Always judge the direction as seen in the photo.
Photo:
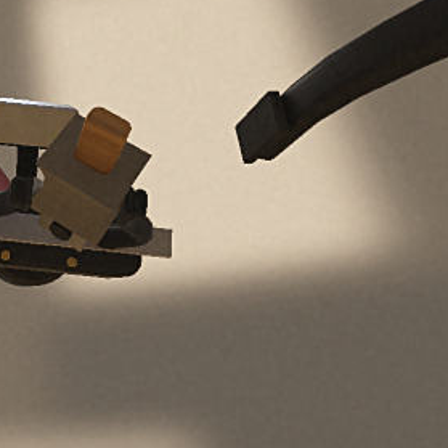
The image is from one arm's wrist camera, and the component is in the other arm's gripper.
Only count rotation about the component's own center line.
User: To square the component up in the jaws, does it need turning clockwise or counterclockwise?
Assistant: Counterclockwise

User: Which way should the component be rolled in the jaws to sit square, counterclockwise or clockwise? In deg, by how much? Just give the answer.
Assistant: 31° counterclockwise
